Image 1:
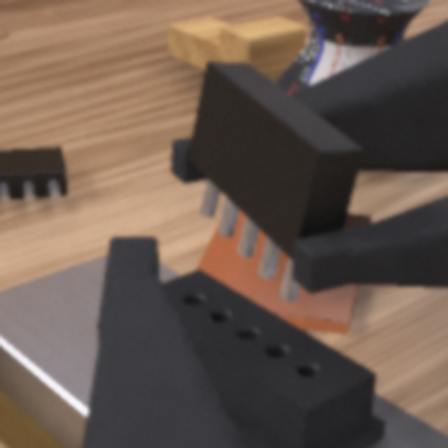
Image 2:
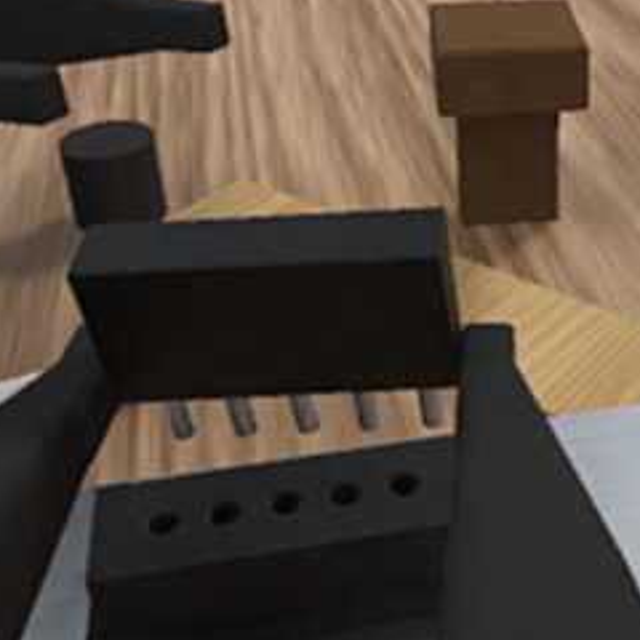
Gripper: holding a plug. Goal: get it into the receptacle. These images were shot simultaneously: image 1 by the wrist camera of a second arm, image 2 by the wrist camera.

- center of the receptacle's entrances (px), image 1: (247,332)
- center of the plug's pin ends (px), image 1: (245,253)
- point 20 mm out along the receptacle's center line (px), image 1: (252,238)
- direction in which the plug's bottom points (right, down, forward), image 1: [-0.19, 0.90, 0.39]
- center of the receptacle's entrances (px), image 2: (285,502)
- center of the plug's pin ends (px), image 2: (308,425)
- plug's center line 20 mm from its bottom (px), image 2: (277,308)
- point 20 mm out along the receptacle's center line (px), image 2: (267,382)
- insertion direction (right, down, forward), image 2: [0.00, 0.85, 0.52]
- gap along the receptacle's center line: 14.3 mm
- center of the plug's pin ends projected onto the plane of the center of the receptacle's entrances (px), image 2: (319,509)
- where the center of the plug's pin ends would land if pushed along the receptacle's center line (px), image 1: (242,319)

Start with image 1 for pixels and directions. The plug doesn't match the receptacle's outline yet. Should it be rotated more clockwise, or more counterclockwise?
It should be rotated more counterclockwise.

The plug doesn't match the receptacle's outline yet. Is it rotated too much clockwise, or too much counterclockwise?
It's rotated too much clockwise.

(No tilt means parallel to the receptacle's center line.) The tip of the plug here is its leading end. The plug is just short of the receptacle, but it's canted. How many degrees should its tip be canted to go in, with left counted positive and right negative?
-9°

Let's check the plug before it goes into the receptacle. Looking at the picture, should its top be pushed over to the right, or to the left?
Left

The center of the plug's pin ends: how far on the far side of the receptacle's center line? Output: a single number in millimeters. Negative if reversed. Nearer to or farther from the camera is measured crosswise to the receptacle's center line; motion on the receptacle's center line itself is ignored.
4.9

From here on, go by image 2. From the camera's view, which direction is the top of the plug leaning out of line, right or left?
Left

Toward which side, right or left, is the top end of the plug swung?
left

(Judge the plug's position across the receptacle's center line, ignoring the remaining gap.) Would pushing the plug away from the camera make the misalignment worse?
No

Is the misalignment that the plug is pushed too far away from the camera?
No
